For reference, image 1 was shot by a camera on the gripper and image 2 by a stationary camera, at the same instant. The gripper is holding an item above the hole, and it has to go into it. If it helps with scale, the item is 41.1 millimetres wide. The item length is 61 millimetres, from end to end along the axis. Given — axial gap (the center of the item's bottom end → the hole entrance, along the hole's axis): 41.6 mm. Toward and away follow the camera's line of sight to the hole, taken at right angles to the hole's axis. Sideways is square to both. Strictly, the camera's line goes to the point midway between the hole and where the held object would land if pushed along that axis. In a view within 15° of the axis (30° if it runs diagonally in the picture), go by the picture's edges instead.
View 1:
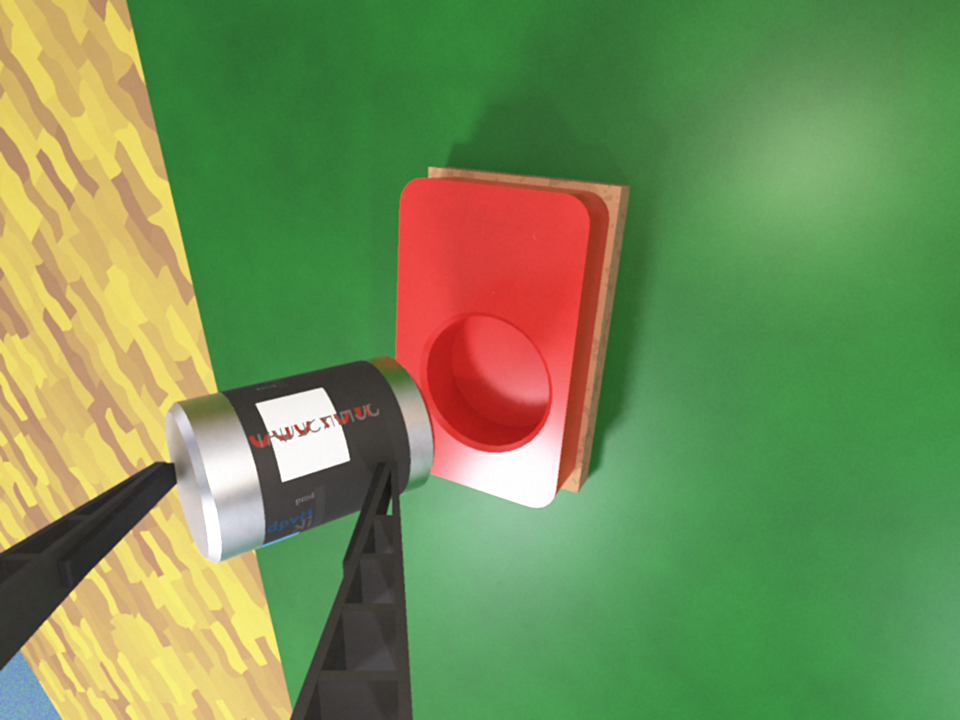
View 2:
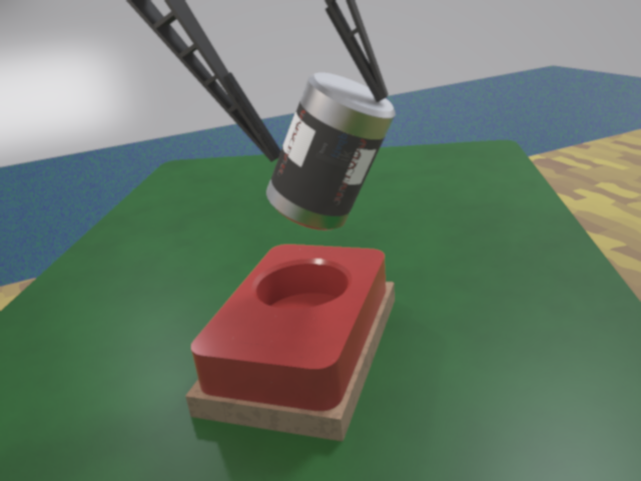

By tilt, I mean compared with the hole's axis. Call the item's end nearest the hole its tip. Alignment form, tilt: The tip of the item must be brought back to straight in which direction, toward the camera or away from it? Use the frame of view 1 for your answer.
The tip must be brought back 22° away from the camera.

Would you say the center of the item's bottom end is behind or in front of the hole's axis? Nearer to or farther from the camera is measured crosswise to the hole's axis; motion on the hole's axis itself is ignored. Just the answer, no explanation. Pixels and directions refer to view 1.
behind

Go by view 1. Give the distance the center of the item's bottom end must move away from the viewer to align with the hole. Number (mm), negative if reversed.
-4.7

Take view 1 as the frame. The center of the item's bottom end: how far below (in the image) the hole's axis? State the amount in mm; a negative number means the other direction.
-4.6

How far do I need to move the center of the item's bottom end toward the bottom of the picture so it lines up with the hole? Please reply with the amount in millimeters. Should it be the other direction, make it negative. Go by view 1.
4.6
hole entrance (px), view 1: (482, 384)
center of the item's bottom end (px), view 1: (401, 421)
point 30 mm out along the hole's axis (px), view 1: (439, 413)
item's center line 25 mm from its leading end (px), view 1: (323, 444)
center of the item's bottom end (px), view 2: (305, 208)
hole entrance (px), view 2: (301, 281)
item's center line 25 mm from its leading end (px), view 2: (324, 163)
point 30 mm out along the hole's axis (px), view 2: (295, 229)
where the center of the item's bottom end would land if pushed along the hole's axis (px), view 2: (313, 282)
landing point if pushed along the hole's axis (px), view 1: (466, 379)
